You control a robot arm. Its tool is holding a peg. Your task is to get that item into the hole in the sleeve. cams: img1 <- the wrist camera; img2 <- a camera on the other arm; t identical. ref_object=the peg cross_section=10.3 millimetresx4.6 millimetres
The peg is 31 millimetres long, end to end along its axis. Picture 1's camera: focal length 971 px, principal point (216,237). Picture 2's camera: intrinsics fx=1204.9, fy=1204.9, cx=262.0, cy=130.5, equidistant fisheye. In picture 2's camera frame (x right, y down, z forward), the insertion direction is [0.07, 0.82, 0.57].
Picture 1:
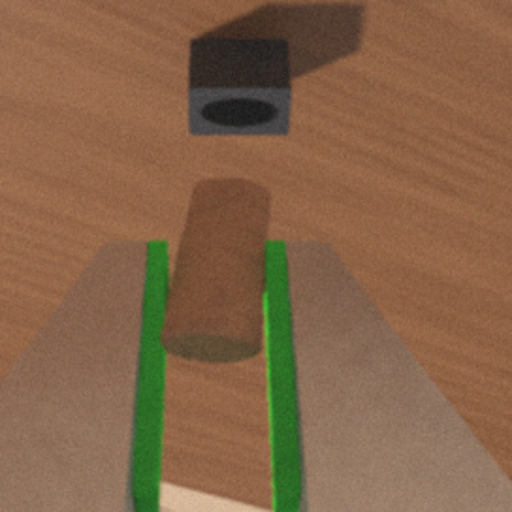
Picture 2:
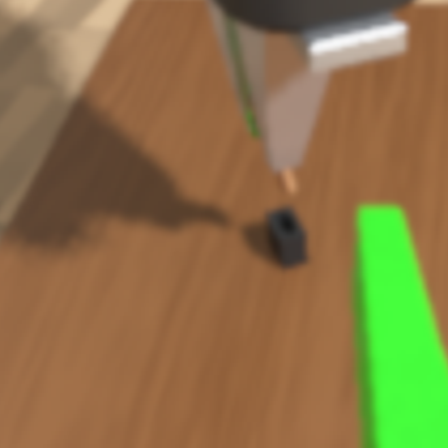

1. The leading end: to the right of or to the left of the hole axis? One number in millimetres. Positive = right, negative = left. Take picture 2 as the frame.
1
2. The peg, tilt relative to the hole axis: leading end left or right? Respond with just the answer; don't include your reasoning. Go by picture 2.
right
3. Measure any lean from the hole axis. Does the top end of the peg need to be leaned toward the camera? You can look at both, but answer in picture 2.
No
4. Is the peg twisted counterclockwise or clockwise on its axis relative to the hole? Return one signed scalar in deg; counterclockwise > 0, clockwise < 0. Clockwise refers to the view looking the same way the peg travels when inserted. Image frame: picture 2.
0
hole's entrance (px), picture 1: (239,112)
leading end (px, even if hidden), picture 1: (230,191)
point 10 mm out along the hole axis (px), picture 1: (240,161)
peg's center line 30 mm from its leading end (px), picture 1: (210,342)
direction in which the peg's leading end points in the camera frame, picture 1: [0.08, -0.55, 0.83]
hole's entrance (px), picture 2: (285,222)
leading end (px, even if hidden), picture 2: (286,183)
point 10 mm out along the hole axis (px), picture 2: (283,195)
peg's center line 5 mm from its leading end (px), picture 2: (281,171)
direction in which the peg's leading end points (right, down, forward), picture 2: [0.26, 0.70, 0.66]
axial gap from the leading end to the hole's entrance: 15 mm
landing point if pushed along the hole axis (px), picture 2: (289,224)
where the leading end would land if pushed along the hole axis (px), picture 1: (229,116)
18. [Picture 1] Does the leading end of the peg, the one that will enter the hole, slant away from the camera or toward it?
away
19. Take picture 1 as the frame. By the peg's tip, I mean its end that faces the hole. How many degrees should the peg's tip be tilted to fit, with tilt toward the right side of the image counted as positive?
-4°
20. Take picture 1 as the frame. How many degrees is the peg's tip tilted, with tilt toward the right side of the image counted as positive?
4°
